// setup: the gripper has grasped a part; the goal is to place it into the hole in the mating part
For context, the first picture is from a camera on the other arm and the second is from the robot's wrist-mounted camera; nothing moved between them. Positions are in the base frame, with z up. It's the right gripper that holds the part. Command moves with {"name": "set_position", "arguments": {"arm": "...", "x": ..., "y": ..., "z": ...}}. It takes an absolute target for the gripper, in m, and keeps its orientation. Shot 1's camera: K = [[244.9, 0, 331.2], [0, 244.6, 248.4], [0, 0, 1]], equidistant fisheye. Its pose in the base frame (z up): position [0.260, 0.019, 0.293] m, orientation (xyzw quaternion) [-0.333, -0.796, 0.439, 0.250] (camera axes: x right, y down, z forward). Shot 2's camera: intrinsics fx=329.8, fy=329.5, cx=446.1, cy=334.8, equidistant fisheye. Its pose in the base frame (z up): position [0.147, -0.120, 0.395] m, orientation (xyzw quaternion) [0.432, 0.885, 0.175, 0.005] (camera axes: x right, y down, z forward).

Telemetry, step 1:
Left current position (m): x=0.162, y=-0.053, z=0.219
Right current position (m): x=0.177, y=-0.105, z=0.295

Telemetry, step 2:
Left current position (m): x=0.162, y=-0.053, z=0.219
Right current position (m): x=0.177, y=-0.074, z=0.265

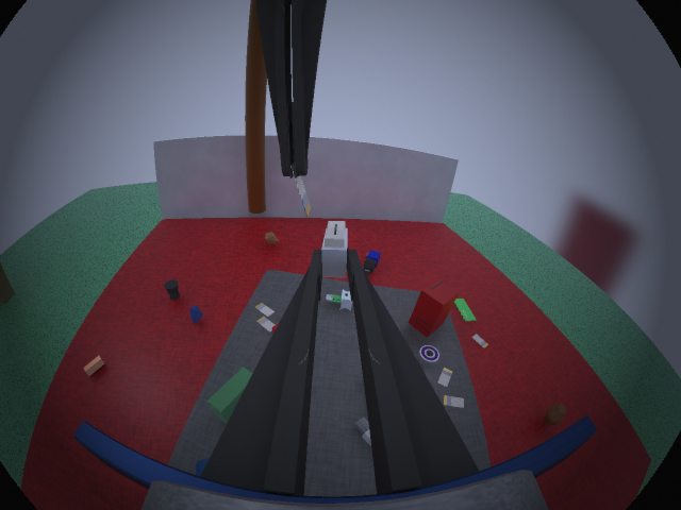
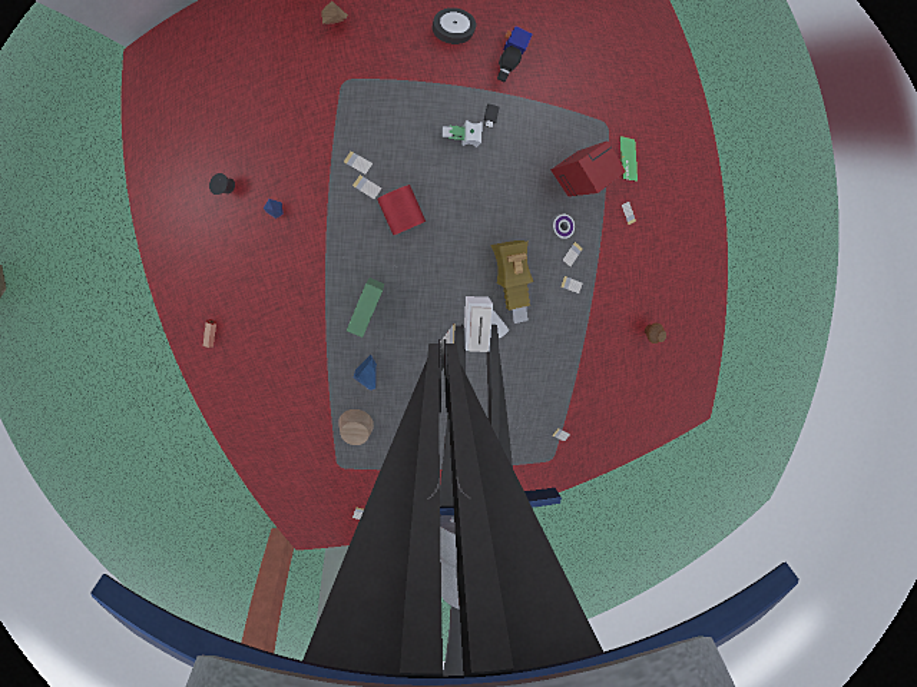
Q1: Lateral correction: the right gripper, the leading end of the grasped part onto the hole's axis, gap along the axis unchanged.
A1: {"name": "set_position", "arguments": {"arm": "right", "x": 0.168, "y": -0.063, "z": 0.267}}
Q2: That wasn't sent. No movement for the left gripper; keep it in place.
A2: {"name": "set_position", "arguments": {"arm": "left", "x": 0.162, "y": -0.053, "z": 0.219}}
